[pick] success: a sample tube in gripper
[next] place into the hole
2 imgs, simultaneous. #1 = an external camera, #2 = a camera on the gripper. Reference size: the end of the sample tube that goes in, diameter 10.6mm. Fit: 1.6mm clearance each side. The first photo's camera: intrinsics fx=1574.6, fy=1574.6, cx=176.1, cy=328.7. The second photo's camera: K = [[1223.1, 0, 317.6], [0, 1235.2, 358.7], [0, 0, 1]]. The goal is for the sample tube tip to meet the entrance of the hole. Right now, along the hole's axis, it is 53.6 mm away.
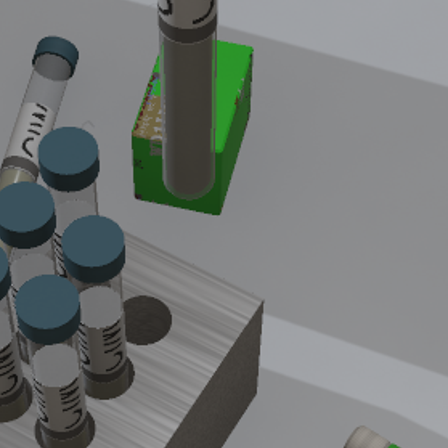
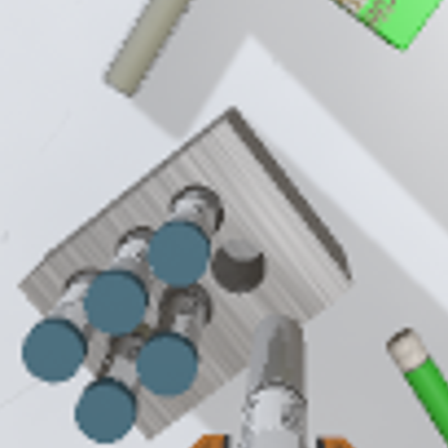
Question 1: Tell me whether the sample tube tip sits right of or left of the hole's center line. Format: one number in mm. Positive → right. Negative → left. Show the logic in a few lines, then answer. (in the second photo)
Tip at (278, 338), hole at (238, 266)
Gap along the axis ≈ 53.6 mm
Pushed straight in, it lands at (279, 281)
Its miss has a component of 40.4 px right
Scale that way ≈ 4.0 px/mm
Offset = 40.4 / 4.0 = 10.1 mm
=> 10.1
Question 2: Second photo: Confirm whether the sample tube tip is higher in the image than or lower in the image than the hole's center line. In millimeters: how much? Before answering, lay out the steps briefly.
Tip at (278, 338), hole at (238, 266)
Gap along the axis ≈ 53.6 mm
Pushed straight in, it lands at (279, 281)
Its miss has a component of 15.4 px down in the image
Scale that way ≈ 3.96 px/mm
Offset = 15.4 / 3.96 = 3.9 mm
=> 3.9 mm lower
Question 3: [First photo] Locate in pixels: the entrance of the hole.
(142, 320)
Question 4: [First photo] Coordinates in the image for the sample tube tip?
(189, 180)
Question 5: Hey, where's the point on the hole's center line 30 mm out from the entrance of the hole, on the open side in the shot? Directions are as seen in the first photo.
(139, 247)
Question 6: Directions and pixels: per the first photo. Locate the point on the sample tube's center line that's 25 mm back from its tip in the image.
(188, 102)
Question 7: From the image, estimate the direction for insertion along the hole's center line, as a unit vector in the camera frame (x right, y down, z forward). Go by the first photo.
[0.01, 0.53, 0.85]
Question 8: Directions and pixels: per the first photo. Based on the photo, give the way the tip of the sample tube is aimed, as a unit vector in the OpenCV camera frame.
[0.01, 0.53, 0.85]
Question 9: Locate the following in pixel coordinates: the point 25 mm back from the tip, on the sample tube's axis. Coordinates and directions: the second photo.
(277, 372)
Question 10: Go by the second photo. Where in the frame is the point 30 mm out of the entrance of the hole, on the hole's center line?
(234, 294)
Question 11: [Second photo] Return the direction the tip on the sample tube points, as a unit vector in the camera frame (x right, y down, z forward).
[-0.02, -0.28, 0.96]
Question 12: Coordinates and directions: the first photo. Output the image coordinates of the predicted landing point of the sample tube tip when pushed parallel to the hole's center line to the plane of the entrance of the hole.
(188, 319)
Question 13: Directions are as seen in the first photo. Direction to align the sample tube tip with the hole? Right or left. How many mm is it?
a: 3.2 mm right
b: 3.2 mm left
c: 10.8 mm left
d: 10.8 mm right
c
